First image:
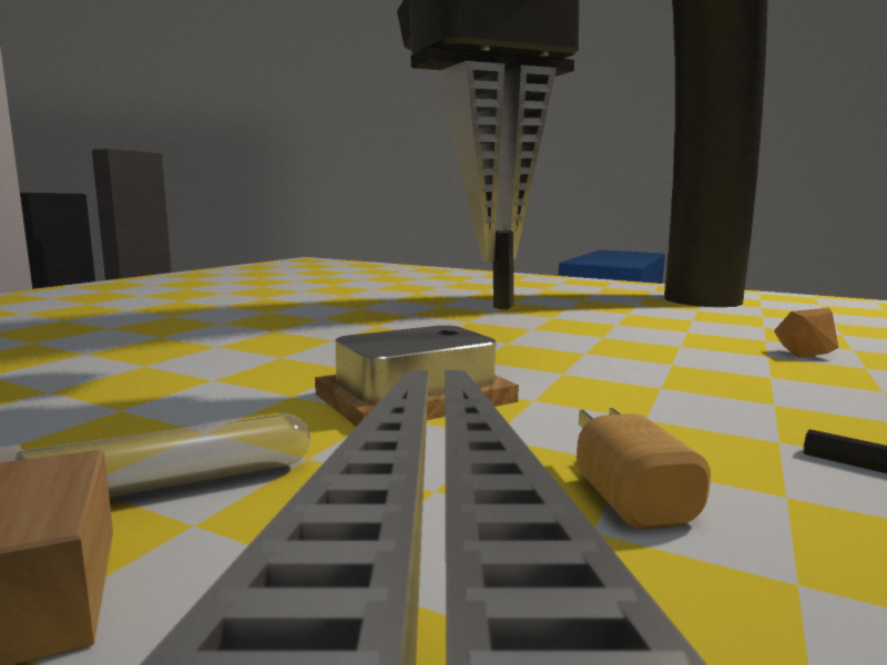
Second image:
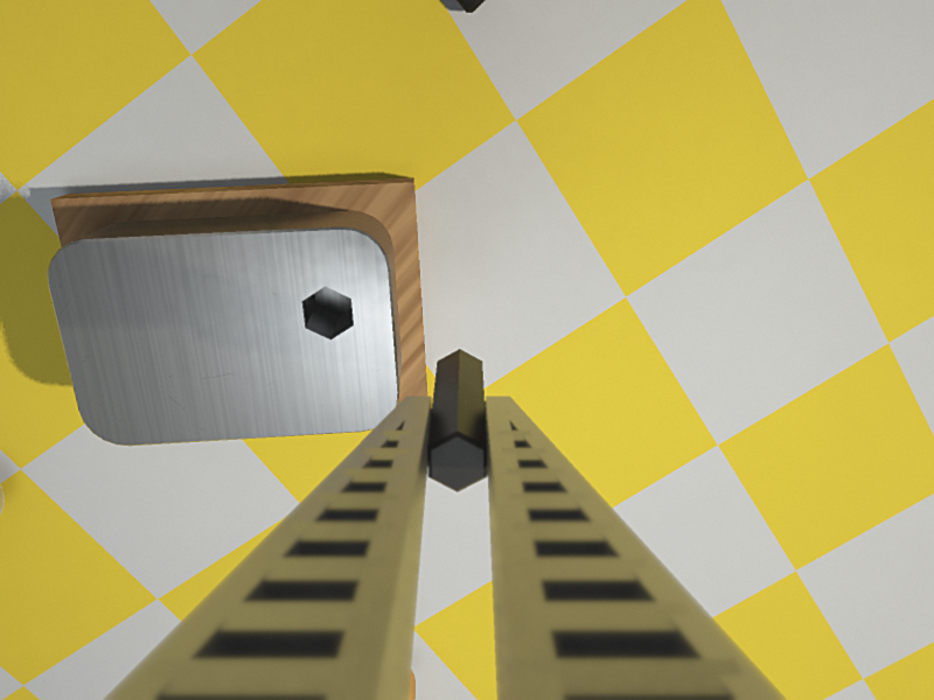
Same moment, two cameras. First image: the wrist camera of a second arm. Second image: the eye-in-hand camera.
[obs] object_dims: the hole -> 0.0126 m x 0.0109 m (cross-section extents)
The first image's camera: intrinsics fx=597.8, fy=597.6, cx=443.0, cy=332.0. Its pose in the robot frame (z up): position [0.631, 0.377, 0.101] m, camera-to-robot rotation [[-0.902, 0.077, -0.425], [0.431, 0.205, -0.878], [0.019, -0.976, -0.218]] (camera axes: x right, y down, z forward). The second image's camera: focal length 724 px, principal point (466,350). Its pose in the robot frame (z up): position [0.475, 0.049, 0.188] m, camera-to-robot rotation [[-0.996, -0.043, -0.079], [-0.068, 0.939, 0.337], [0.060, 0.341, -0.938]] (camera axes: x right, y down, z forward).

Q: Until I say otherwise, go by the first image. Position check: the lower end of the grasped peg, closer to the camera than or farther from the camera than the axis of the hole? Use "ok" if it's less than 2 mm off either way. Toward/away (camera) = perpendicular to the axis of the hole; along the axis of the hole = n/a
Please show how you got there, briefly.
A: The first image: tip at (503,308), hole at (447,332)
The second image: tip at (459,372), hole at (328,313)
Let g be the gap along the axis, d the offset away from the first image's camera, and s the offset to the right in the first image
s ≈ 29.5 mm
In the first image it looks 13.8 mm out along the axis: 0.98 g + 0.22 d - 0.01 s = 13.8
In the second image it looks 1.1 mm out along the axis: 0.32 g - 0.94 d + 0.14 s = 1.1
Solving: g = 12.7 mm, d = 7.5 mm
Answer: Farther
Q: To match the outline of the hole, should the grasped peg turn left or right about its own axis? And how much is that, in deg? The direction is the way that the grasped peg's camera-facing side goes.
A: Right, 2°
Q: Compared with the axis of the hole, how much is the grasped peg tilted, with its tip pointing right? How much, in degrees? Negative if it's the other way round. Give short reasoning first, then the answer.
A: Tip at (503,308)
30 mm back along its center line: (502,252)
If it were straight, that would be at (506,252)
The difference has a component of 3.3 px left
At about 1.91 px/mm, that's 3.3 / 1.91 = 1.7 mm
Its rear end leans asin(1.7 / 30) = 3° that way, so its tip points right
Answer: 3
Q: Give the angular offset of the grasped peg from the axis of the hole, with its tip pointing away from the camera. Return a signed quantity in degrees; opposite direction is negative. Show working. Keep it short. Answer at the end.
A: If it were straight, the grasped peg would be seen about 80° from end-on
It's seen about 79° from end-on
Its rear end leans 80 - 79 = 1° closer to the camera, so its tip points farther from the camera
Answer: 1
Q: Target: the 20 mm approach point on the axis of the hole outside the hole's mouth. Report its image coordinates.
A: (448,295)
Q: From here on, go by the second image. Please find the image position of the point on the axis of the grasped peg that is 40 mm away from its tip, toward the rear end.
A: (457,460)
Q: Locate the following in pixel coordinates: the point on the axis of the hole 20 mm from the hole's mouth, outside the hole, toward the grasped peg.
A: (315,343)
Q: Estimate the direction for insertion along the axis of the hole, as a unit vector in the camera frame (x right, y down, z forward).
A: [-0.06, -0.34, 0.94]
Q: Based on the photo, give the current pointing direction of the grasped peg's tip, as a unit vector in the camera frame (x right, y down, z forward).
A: [0.00, -0.33, 0.94]
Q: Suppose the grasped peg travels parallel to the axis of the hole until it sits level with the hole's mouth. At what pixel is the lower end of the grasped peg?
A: (457,351)
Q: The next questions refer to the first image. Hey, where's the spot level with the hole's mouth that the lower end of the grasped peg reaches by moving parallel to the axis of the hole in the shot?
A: (502,331)
